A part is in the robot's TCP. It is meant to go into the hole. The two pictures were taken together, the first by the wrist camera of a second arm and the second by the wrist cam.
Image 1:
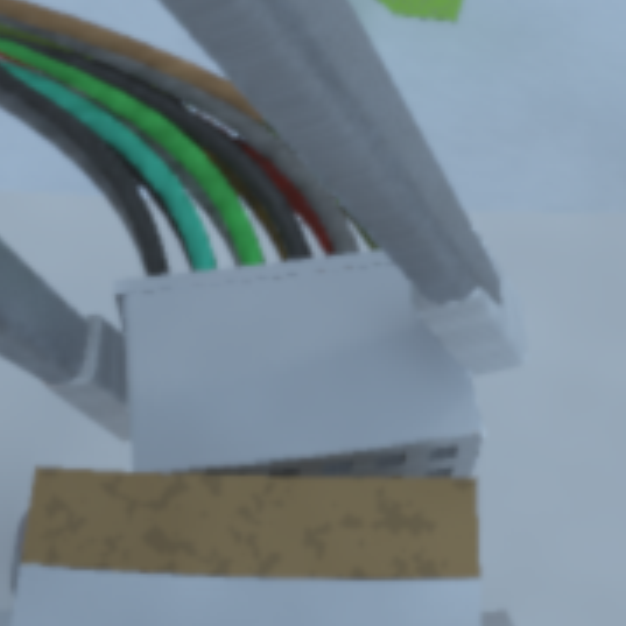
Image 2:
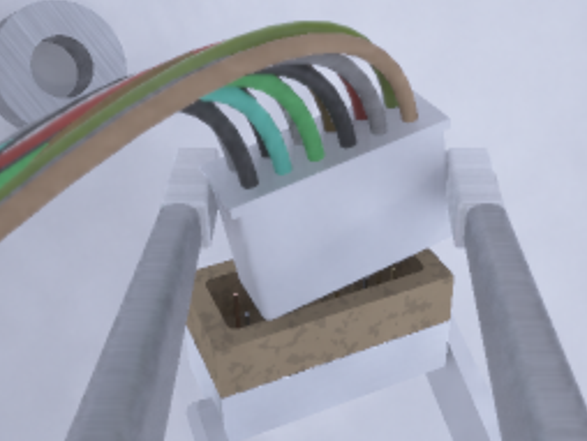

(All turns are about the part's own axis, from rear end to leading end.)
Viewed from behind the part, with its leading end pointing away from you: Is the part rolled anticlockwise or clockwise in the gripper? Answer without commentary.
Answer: anticlockwise
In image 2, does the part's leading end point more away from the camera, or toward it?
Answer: away
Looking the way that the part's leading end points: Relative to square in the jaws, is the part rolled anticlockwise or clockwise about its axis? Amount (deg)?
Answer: anticlockwise, 26°
